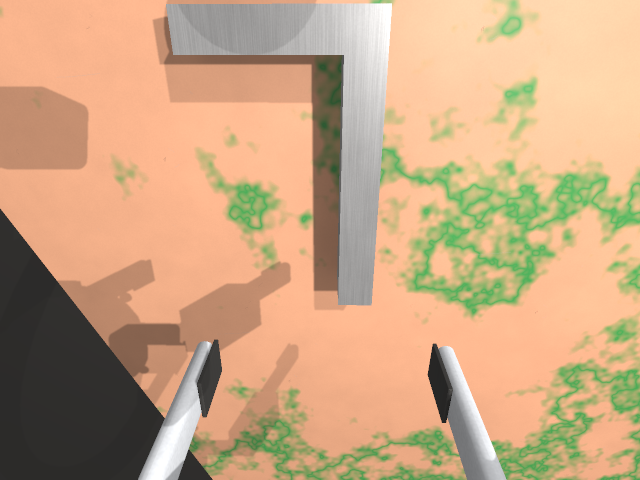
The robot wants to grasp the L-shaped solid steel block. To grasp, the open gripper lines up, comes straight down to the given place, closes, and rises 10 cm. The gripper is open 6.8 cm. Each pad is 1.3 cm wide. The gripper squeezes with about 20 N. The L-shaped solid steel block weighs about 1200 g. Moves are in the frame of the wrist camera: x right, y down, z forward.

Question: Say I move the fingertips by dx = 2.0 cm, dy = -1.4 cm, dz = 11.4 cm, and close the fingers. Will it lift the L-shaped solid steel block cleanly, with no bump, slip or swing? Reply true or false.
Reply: false

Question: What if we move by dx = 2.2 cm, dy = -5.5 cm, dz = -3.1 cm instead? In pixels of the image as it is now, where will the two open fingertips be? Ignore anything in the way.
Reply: [278, 170] and [556, 174]

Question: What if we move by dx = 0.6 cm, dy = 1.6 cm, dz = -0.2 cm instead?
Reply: [236, 405] and [448, 410]

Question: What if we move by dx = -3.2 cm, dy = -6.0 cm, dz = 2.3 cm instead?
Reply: [150, 180] and [328, 183]

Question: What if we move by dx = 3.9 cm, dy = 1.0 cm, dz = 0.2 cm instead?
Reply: [339, 382] and [547, 387]

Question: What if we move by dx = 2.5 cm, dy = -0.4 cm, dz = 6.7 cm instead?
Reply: [305, 306] and [443, 309]

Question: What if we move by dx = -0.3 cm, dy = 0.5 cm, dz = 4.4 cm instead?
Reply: [238, 337] and [395, 340]

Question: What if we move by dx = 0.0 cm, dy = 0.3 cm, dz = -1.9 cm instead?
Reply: [202, 386] and [449, 391]
